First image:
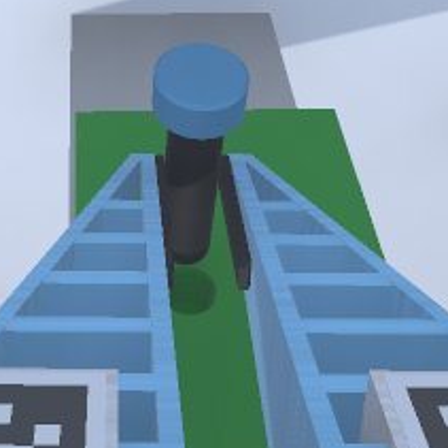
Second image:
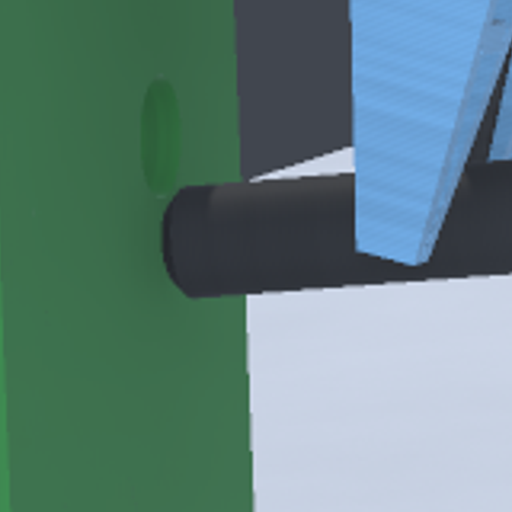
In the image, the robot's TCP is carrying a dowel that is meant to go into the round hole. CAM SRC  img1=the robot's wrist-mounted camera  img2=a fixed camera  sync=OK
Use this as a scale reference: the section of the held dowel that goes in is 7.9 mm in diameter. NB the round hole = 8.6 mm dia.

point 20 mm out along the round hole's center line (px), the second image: [434, 135]
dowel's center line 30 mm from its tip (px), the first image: [197, 116]
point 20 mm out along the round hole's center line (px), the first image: [197, 200]
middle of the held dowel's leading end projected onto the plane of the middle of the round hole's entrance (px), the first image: [183, 249]
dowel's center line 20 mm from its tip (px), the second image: [448, 221]
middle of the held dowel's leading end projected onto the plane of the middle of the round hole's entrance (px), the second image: [164, 243]

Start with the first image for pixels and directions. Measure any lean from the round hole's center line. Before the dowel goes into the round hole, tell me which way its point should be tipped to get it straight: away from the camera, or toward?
Toward
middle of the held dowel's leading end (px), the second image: [175, 243]
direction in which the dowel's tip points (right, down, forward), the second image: [-0.96, 0.10, 0.26]

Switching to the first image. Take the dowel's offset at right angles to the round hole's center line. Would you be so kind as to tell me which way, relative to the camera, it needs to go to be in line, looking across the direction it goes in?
Toward the camera

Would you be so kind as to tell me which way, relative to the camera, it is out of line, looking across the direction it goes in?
Away from the camera
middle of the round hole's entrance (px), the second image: [160, 137]
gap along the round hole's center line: 0.8 mm
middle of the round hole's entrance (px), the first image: [188, 290]

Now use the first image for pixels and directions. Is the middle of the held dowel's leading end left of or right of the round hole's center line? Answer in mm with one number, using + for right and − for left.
-1.3

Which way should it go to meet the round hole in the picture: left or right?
Right
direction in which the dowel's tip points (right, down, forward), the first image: [-0.02, 0.76, 0.65]
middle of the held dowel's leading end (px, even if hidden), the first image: [184, 246]

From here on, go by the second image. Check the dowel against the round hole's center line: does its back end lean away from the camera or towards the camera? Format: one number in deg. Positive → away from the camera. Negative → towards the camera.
0.0
